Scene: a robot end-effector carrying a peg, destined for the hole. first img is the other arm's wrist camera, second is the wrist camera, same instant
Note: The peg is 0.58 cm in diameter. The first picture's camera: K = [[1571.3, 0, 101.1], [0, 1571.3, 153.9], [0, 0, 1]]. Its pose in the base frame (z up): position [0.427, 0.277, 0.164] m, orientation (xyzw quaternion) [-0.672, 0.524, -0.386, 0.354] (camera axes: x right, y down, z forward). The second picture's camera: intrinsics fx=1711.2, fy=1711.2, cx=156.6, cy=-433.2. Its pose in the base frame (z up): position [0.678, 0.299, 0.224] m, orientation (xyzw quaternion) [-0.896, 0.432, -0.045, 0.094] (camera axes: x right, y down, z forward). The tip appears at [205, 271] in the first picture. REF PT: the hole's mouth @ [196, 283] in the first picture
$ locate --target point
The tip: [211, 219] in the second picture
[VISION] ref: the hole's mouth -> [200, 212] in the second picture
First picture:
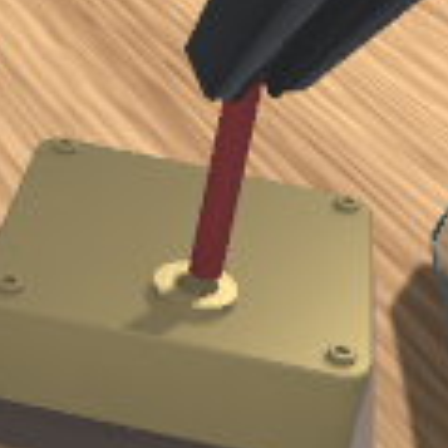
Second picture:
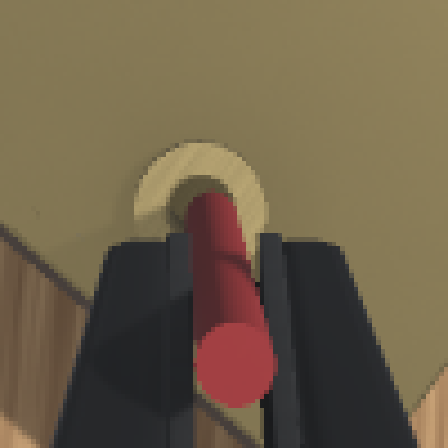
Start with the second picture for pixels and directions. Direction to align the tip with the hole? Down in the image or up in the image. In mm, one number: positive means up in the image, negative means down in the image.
0.4

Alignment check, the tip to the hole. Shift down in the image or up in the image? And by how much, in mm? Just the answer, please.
0.4 mm up

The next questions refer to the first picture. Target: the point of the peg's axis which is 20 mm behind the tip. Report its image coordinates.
[226, 168]

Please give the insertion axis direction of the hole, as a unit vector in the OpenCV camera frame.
[-0.15, 0.88, 0.45]

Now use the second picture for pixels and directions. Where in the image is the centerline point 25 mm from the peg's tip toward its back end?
[219, 265]

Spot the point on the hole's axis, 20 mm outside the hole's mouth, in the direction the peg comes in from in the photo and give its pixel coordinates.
[205, 245]

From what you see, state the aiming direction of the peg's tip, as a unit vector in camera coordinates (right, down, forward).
[0.00, 0.20, 0.98]

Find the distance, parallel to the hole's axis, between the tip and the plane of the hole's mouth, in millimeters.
2.4 mm

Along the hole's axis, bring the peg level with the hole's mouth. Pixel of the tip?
[210, 215]

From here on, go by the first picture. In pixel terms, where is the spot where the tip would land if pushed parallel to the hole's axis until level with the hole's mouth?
[202, 284]

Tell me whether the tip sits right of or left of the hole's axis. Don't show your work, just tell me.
Right
